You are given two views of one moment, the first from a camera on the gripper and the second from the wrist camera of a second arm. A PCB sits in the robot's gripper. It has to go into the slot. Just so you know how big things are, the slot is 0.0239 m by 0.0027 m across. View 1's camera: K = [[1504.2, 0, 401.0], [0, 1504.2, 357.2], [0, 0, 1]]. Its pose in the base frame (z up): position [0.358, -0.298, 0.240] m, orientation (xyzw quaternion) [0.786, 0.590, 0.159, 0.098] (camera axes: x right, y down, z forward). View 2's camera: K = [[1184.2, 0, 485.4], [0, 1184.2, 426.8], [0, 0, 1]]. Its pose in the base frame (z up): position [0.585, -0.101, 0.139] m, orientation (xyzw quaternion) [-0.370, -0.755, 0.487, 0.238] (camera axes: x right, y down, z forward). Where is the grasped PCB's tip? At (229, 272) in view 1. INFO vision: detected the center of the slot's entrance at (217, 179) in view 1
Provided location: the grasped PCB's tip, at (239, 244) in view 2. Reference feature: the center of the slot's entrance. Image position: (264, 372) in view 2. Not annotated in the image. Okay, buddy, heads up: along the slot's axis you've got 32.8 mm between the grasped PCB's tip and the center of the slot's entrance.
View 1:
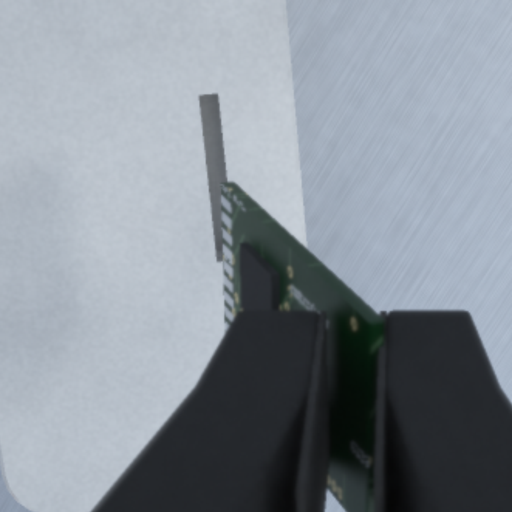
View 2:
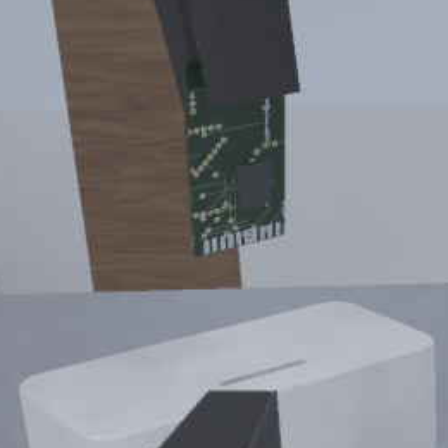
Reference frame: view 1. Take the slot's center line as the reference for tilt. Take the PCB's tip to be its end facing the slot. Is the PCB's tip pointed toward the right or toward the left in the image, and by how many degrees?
Toward the left, 16°
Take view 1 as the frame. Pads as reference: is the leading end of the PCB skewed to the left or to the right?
left
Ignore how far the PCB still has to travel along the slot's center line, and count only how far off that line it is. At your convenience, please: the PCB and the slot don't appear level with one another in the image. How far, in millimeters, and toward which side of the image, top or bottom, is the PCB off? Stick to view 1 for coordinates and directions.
Toward the bottom, 4 mm
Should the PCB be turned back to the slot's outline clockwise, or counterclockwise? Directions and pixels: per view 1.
counterclockwise
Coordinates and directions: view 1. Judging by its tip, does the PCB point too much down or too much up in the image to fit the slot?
up
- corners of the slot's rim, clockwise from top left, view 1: (198, 95), (218, 93), (235, 260), (216, 262)
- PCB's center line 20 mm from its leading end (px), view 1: (285, 333)
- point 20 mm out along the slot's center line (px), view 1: (220, 215)
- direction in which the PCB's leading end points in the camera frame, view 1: [-0.40, -0.38, 0.83]
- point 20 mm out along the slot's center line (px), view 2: (257, 294)
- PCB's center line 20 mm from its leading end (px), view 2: (237, 166)
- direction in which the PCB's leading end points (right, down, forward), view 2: [-0.11, 0.76, 0.63]
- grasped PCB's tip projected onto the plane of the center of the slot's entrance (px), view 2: (251, 376)
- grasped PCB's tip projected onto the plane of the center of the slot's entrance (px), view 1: (222, 205)
